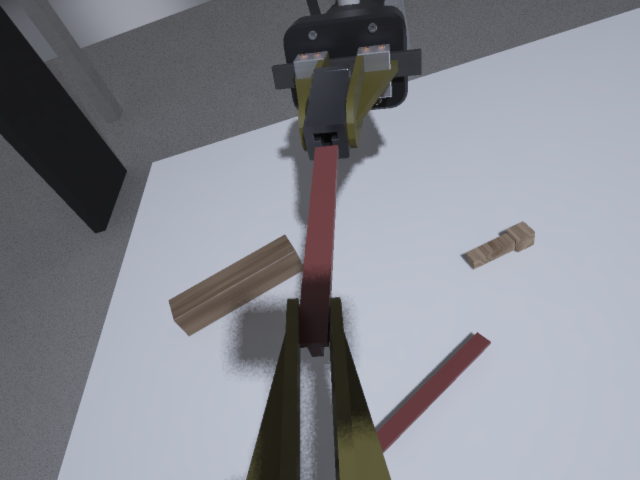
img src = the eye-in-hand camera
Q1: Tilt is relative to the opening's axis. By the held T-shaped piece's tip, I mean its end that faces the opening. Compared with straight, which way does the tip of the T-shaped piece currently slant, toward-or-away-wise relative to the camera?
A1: Toward the camera
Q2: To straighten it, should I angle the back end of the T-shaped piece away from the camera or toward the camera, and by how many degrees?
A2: Toward the camera, 2.1 degrees
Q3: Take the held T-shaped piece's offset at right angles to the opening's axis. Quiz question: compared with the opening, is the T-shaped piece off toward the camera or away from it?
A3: Toward it
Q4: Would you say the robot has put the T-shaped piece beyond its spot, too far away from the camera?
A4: No
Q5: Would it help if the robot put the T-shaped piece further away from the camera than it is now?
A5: Yes
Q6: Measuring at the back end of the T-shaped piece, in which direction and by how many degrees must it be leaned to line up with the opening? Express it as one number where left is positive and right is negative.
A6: +1.9°
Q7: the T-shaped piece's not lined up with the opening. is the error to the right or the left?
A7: to the right
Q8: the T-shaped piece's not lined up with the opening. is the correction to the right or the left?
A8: to the left
